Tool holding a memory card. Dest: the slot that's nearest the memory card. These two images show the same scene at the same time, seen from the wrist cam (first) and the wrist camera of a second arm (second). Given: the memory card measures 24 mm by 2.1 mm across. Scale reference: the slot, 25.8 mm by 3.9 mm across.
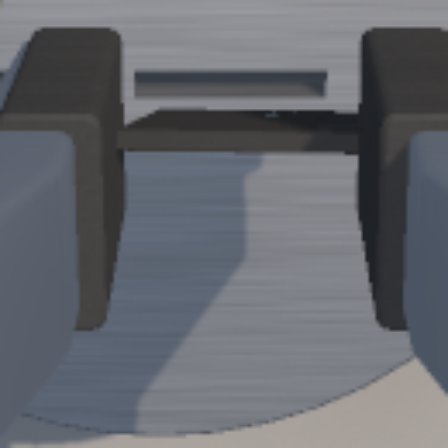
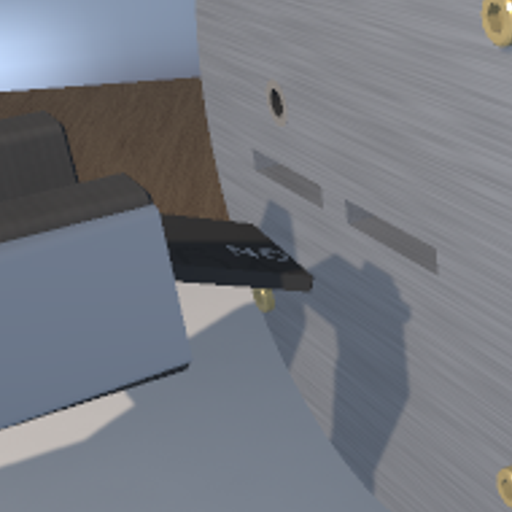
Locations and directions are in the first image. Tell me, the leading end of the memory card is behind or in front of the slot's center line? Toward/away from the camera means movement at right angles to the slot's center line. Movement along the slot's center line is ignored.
in front

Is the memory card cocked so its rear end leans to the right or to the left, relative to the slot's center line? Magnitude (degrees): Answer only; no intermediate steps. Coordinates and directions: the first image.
left, 5 deg

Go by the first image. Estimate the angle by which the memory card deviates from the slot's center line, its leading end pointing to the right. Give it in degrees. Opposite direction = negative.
5

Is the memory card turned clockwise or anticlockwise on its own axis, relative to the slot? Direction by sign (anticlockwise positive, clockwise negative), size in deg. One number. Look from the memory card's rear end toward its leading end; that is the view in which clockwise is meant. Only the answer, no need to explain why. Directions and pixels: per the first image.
1

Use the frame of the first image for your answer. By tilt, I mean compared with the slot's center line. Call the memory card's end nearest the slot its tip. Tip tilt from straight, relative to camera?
19° away from the camera.

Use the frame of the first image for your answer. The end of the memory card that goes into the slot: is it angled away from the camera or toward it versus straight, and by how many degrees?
Away from the camera, 19°

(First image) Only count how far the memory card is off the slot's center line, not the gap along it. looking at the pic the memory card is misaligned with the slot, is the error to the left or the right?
to the right

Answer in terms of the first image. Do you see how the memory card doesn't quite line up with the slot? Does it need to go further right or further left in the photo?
It needs to go further left.
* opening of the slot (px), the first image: x=230, y=84
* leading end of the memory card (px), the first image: x=258, y=118
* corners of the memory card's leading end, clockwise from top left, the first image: x=160, y=108, x=358, y=111, x=358, y=128, x=160, y=126
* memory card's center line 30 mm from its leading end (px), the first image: x=238, y=140
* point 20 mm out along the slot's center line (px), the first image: x=233, y=144
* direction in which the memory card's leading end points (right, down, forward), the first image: [0.08, 0.06, 0.99]
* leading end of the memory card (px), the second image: x=281, y=256
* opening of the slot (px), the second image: x=388, y=235
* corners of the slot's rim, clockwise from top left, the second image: x=344, y=198, x=436, y=248, x=437, y=276, x=347, y=223
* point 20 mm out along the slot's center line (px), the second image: x=262, y=270
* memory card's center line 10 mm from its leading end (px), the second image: x=208, y=248
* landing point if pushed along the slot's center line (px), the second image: x=398, y=223
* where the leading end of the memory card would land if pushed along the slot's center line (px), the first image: x=253, y=66

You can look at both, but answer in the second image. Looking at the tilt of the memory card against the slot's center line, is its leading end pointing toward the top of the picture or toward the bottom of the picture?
down
